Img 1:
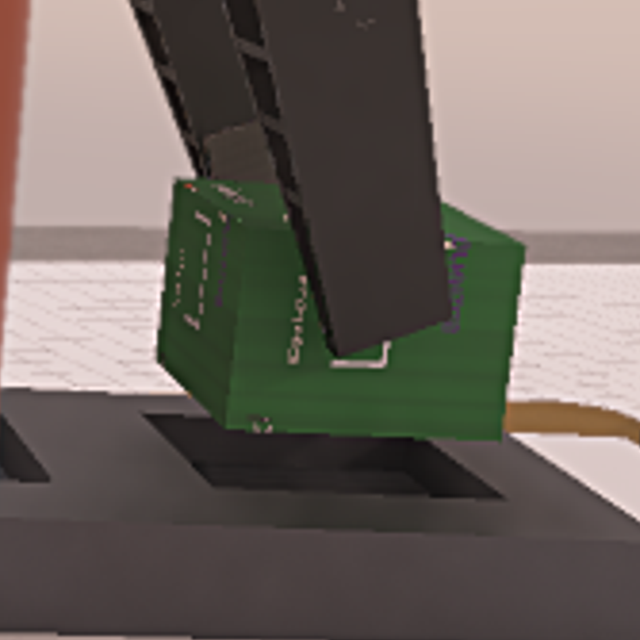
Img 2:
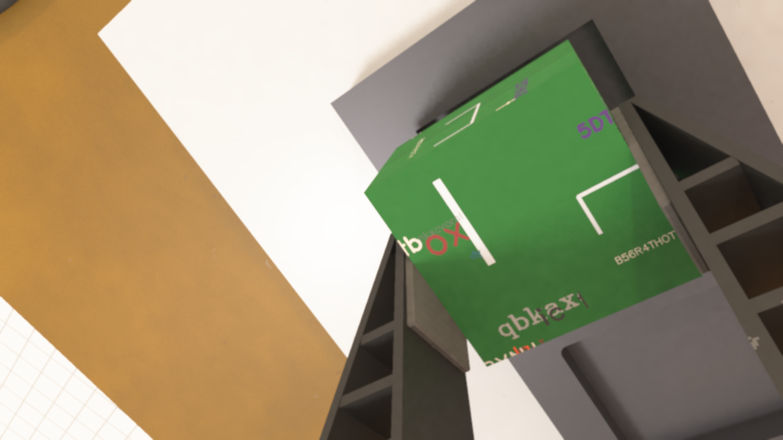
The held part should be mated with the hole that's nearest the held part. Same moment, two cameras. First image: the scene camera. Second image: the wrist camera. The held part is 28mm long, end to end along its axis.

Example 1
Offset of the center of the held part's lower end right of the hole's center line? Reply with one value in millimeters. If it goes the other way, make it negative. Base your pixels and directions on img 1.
0
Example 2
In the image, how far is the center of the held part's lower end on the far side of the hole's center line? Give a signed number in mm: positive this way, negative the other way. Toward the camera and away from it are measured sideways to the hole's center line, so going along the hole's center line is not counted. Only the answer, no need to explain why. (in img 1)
5
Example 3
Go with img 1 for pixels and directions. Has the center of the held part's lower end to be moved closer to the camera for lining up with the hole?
yes
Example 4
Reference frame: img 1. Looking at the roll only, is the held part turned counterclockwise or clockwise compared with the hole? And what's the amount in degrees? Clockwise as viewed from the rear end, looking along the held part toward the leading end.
0 deg
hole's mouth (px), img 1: x=317, y=454
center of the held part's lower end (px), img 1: x=321, y=399
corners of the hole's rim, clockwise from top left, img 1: x=139, y=412, x=408, y=425, x=509, y=500, x=214, y=488
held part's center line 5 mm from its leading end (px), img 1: x=325, y=366
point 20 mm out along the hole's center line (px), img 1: x=332, y=320
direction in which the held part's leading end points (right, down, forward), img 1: [-0.10, 0.98, 0.16]
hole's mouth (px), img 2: x=549, y=162
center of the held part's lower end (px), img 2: x=528, y=178
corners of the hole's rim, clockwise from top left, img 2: x=415, y=131, x=592, y=18, x=691, y=195, x=514, y=279
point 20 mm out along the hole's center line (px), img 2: x=550, y=194
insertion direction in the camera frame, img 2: [0.22, -0.39, 0.89]
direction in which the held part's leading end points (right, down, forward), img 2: [0.21, -0.39, 0.90]
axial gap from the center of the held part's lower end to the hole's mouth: 7 mm
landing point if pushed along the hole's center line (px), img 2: x=528, y=167
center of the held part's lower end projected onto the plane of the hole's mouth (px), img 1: x=316, y=447
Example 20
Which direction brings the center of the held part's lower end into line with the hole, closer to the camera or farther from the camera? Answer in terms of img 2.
closer
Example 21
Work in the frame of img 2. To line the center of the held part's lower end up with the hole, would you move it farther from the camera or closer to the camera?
closer
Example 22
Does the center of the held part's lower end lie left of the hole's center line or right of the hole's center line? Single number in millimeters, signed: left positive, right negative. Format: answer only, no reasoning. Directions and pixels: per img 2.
4
